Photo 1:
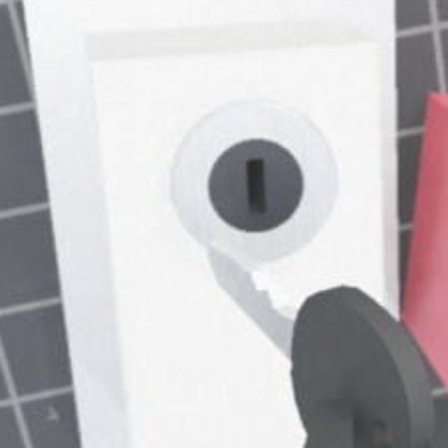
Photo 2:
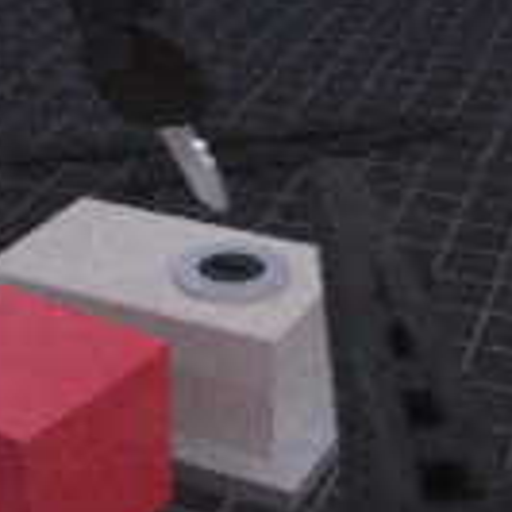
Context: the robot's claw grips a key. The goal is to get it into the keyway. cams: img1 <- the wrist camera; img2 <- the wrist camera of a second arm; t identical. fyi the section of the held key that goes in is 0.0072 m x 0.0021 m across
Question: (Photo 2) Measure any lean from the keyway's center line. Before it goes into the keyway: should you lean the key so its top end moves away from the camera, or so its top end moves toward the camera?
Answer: away
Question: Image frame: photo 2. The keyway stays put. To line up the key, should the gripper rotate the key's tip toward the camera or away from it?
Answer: Rotate the tip 14° toward the camera.
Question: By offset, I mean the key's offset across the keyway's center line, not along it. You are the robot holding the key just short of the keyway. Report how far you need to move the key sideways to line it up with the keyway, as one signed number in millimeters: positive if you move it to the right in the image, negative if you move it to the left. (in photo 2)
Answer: +1.7 mm
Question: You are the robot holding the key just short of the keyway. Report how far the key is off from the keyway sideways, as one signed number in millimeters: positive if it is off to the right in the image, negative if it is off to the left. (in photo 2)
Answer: -1.7 mm
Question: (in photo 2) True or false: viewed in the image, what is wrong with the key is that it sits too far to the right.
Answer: False
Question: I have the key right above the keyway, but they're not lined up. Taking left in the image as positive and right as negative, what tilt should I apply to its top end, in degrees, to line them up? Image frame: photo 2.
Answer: -25°
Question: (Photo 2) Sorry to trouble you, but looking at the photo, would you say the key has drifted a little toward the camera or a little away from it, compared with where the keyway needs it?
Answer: away
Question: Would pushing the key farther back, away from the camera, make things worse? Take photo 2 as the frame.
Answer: Yes
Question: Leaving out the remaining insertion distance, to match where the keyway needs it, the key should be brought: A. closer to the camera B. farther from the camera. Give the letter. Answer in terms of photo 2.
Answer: A
